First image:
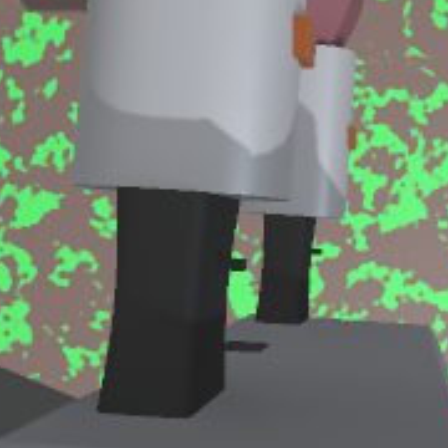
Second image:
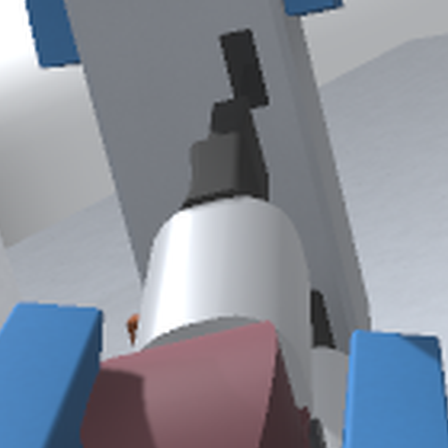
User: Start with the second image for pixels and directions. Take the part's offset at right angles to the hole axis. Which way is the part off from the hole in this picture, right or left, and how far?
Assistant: Right, 0.8 mm
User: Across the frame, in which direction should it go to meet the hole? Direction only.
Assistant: left
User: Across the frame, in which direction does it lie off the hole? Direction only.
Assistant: right
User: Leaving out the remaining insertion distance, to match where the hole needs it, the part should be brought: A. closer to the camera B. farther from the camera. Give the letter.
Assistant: B
